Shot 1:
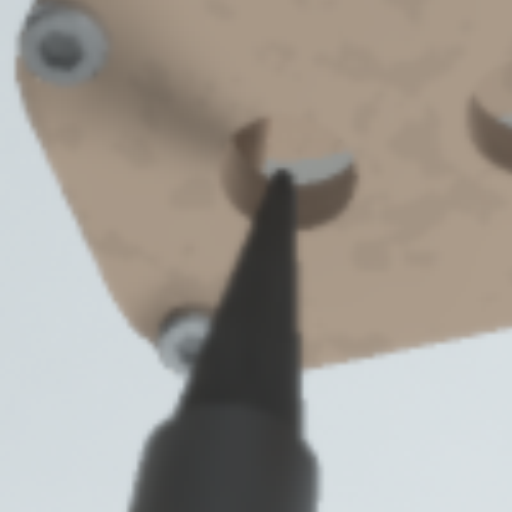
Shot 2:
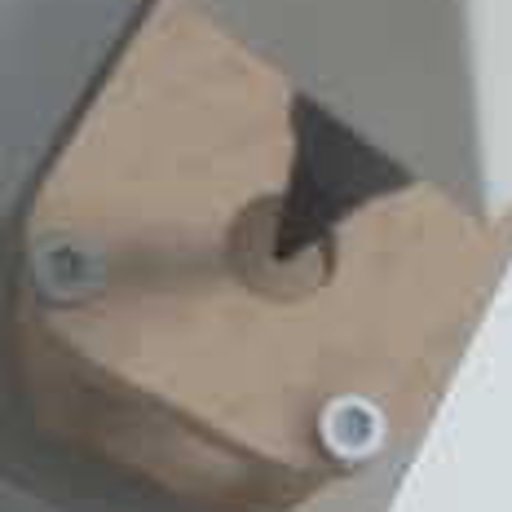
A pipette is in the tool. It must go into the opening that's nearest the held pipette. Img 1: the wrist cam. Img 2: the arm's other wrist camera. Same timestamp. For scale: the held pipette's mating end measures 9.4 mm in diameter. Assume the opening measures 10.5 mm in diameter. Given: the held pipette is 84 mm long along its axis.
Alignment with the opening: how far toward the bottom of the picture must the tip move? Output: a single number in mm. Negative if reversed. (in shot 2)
-1

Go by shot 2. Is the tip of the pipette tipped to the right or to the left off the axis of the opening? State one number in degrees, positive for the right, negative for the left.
0.0
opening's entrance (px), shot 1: (287, 174)
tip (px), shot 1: (283, 179)
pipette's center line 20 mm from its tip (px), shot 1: (253, 343)
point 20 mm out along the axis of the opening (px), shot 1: (258, 337)
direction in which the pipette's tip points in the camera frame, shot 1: [0.05, -0.62, 0.78]
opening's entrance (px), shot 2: (281, 248)
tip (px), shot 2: (282, 253)
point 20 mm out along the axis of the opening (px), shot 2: (327, 175)
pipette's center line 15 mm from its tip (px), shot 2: (315, 200)
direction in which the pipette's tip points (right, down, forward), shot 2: [-0.31, 0.23, 0.92]
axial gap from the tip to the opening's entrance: 0 mm
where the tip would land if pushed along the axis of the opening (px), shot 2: (281, 253)
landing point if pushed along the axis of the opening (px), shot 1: (283, 178)
